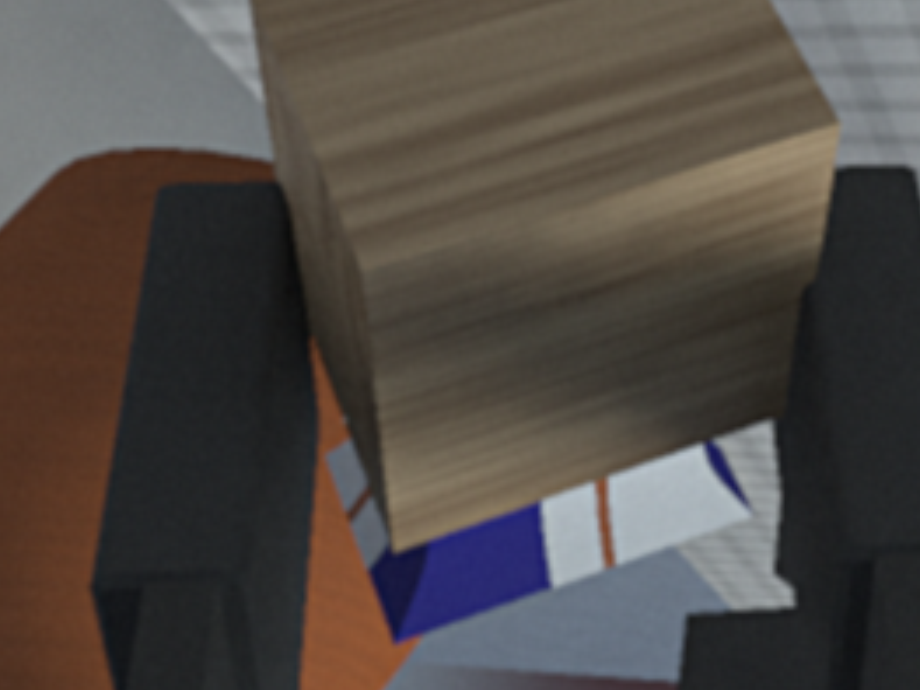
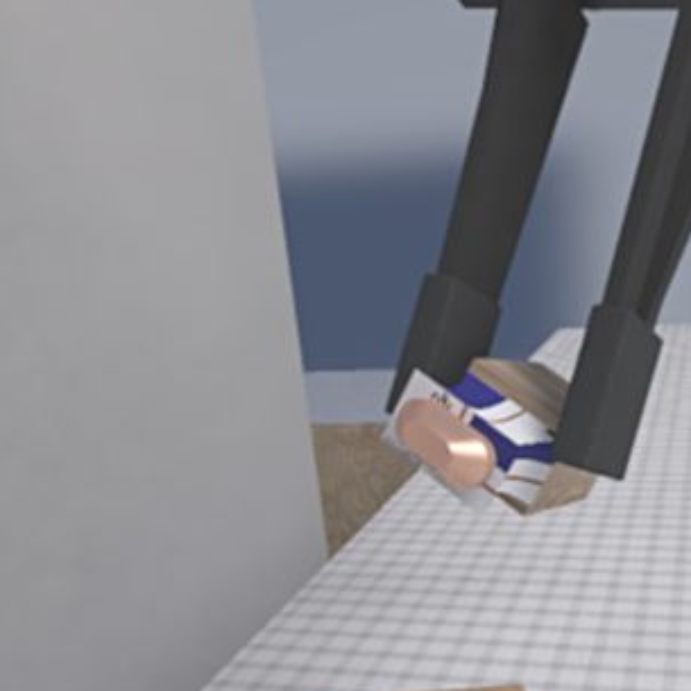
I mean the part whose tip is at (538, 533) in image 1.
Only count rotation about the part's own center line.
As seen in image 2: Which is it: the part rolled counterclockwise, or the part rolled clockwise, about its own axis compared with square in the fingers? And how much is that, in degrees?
Clockwise, 19°

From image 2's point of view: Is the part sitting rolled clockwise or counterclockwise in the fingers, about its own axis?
Clockwise
